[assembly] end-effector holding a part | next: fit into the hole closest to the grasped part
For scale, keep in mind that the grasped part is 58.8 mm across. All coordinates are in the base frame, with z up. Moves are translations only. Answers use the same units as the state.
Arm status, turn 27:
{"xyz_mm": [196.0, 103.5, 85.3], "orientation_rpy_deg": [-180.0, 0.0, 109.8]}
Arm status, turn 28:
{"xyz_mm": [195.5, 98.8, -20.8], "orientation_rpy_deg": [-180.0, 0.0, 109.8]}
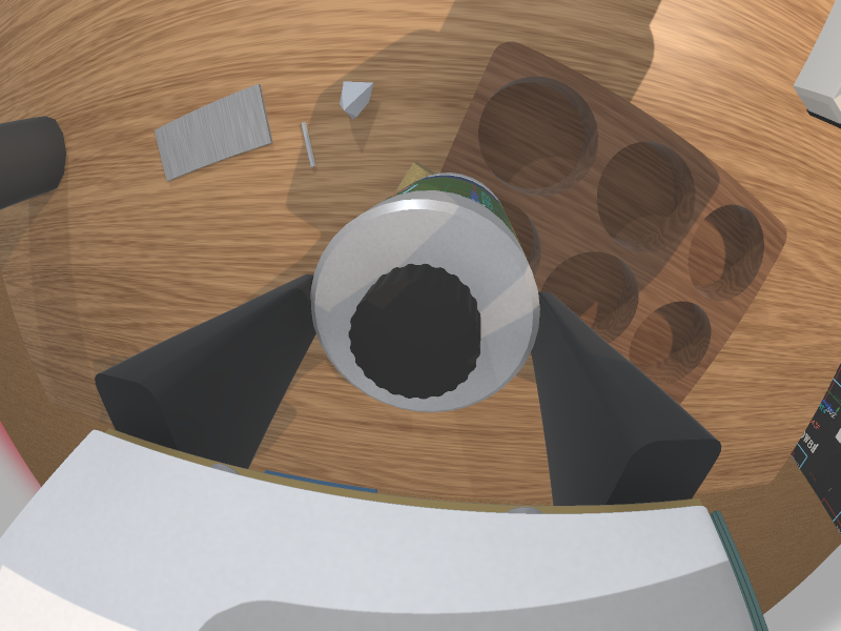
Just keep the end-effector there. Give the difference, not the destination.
[0.0, 0.0, 0.0]
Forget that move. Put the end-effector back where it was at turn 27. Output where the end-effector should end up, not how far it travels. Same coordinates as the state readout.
[196.0, 103.5, 85.3]
